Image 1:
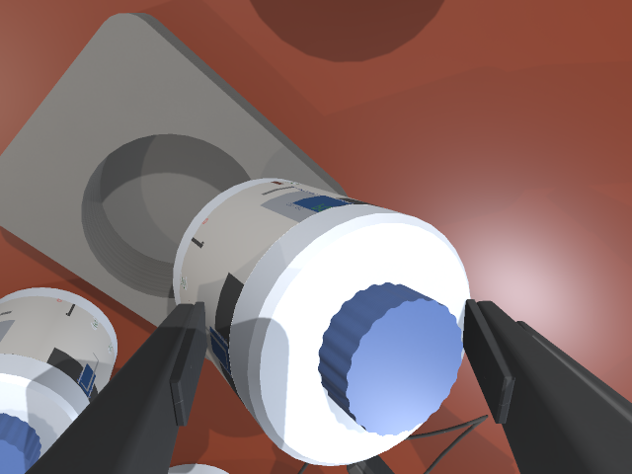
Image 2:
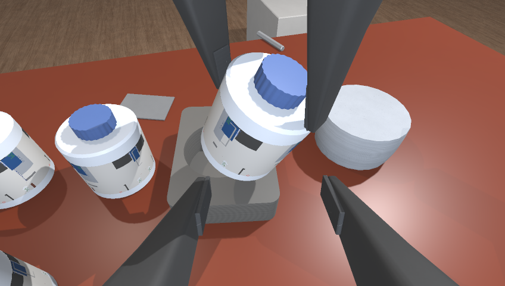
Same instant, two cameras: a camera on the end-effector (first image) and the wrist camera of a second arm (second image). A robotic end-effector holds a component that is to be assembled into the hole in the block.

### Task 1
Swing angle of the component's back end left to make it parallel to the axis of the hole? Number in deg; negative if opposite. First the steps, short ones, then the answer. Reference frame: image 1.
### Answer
Leading end at (263, 269)
50 mm back along its center line: (337, 319)
If it were straight, that would be at (275, 354)
The difference has a component of 59.8 px right
At about 3.64 px/mm, that's 59.8 / 3.64 = 16.4 mm
Its back end leans asin(16.4 / 50) = 19° that way, so its leading end points left
Answer: 19
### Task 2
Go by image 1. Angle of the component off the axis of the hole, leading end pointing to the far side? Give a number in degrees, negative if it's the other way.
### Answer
11
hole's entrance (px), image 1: (174, 221)
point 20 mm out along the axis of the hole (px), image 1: (169, 241)
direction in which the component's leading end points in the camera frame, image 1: [-0.47, -0.21, 0.86]
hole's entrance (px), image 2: (220, 147)
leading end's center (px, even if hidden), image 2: (240, 144)
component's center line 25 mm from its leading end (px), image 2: (251, 127)
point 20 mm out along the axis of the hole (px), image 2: (218, 133)
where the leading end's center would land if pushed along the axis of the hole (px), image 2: (240, 170)
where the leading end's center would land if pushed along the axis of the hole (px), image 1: (258, 230)
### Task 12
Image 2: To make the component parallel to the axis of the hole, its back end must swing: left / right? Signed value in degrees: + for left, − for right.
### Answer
19
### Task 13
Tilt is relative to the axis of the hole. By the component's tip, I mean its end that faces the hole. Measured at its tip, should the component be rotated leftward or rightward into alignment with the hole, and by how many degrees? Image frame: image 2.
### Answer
Rightward, 19°
